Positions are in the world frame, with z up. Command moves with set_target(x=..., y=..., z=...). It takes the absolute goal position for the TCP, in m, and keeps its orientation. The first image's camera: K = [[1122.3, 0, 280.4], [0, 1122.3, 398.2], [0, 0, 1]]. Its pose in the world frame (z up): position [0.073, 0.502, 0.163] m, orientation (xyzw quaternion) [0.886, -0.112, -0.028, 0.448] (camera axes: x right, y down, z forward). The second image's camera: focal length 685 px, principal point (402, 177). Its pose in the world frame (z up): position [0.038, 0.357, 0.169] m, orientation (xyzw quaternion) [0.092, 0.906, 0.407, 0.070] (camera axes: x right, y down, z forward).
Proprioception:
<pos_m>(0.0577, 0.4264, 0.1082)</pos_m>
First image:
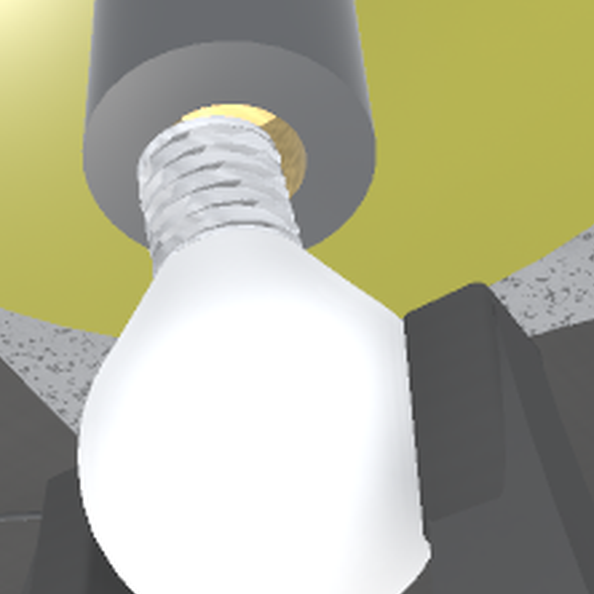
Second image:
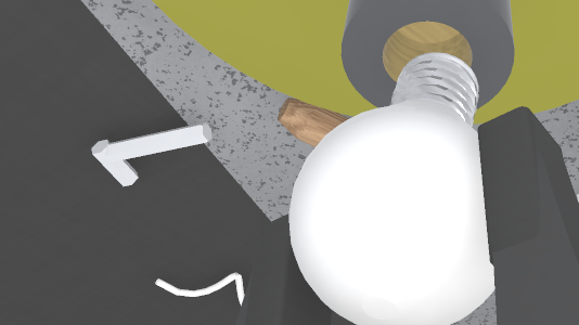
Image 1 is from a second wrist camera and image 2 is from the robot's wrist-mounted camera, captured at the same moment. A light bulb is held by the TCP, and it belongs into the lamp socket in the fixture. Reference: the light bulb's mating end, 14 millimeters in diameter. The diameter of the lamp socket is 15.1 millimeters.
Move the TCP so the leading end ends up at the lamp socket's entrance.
set_target(x=0.0591, y=0.4229, z=0.1050)
